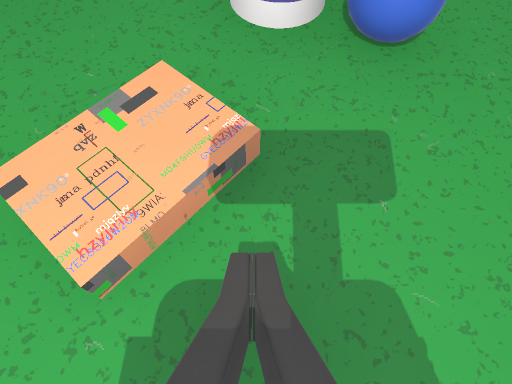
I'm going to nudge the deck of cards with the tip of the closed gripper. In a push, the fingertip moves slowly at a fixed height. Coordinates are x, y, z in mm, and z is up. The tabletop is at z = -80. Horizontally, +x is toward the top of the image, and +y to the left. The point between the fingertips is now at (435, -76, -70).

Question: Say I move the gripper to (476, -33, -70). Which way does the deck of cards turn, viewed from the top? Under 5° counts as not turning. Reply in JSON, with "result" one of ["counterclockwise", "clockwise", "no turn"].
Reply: {"result": "no turn"}

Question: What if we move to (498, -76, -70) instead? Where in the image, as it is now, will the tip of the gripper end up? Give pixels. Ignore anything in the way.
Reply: (253, 127)

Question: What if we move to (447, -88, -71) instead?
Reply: (288, 240)

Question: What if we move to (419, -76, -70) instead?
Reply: (252, 325)
